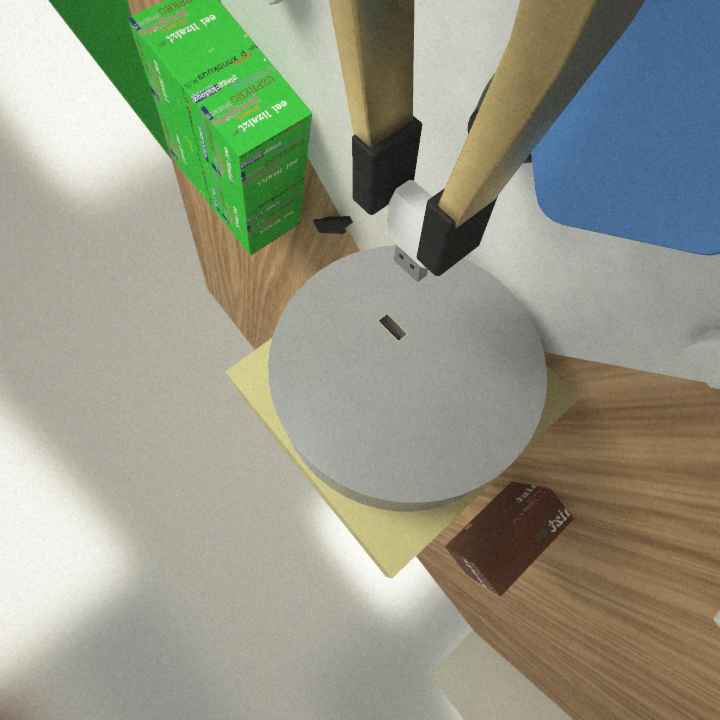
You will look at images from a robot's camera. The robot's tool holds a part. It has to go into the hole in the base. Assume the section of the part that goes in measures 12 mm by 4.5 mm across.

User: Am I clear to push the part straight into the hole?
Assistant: No. Shift the part 2.8 mm left and 3.0 mm closer to the camera. Then push it straight in.

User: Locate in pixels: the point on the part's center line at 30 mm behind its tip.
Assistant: [420, 205]

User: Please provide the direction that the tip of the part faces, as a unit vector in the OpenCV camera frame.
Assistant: [0.00, 0.42, 0.91]

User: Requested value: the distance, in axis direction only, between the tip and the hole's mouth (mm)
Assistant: 39.4 mm

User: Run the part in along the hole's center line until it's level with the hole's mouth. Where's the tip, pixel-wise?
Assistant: [400, 322]

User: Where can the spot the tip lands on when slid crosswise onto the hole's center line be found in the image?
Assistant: [400, 274]

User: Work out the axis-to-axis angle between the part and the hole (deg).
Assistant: 2 degrees
